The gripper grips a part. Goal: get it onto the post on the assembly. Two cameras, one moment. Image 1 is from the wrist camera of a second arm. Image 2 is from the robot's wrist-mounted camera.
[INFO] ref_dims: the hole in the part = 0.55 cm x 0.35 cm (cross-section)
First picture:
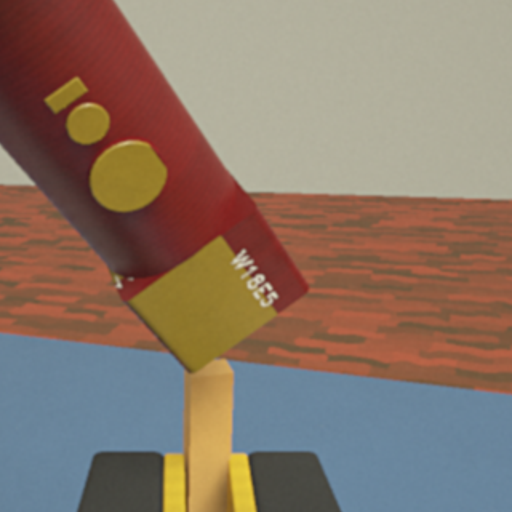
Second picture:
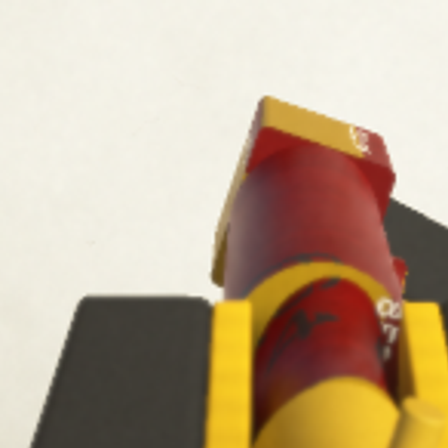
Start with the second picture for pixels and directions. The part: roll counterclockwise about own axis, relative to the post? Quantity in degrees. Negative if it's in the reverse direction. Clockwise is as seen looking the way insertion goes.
1
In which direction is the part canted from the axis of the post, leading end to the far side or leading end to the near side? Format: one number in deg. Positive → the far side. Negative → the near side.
37
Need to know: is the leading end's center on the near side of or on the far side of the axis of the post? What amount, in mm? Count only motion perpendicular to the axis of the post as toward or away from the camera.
1.3 mm to the near side
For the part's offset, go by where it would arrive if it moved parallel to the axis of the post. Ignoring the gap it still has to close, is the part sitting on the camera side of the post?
Yes
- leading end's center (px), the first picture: (227, 295)
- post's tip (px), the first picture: (208, 368)
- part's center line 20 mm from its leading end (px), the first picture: (129, 168)
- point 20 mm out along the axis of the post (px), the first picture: (212, 204)
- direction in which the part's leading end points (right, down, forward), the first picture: [0.49, 0.68, 0.54]
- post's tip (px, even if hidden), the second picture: (256, 218)
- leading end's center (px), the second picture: (299, 186)
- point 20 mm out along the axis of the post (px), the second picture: (251, 138)
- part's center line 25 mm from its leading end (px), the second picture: (307, 274)
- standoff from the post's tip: 11.2 mm
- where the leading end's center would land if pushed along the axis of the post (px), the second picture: (299, 228)
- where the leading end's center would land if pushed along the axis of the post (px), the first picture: (224, 389)
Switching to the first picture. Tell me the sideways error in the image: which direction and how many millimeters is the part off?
Right, 1.9 mm
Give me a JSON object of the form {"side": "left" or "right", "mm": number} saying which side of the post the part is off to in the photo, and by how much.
{"side": "right", "mm": 1.9}
